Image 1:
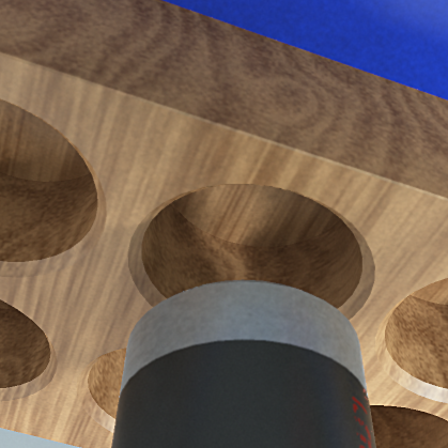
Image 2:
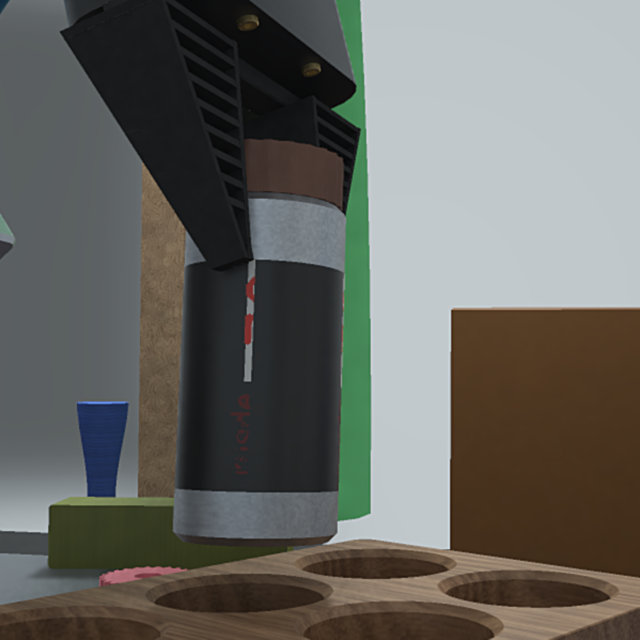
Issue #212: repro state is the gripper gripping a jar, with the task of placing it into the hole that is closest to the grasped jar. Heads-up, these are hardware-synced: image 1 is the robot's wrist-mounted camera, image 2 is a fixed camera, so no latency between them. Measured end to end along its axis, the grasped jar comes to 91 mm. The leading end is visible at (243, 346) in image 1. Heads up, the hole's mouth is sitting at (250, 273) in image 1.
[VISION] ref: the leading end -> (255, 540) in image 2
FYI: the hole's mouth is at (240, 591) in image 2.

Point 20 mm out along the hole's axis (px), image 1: (240, 375)
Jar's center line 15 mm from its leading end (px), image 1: (243, 433)
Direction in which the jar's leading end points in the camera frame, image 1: [0.00, -0.61, 0.79]
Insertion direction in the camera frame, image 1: [0.08, -0.62, 0.78]
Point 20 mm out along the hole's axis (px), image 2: (241, 506)
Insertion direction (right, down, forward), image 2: [-0.01, 1.00, -0.03]
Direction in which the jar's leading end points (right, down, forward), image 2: [-0.02, 0.99, -0.11]
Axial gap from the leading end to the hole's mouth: 12.2 mm
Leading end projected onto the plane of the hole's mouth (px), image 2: (255, 593)
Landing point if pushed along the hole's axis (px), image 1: (249, 287)
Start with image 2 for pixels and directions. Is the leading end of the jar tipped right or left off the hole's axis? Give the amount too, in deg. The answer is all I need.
Left, 1°
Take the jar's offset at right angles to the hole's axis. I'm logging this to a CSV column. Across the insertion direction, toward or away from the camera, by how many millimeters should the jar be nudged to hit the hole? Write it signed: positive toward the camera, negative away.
-1.9
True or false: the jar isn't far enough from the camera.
True
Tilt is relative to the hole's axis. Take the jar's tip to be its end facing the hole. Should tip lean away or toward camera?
away
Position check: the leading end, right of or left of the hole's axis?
Right
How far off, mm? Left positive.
-3.4 mm
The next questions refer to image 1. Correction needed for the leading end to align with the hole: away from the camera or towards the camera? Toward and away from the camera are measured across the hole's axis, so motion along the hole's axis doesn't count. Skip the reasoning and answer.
Towards
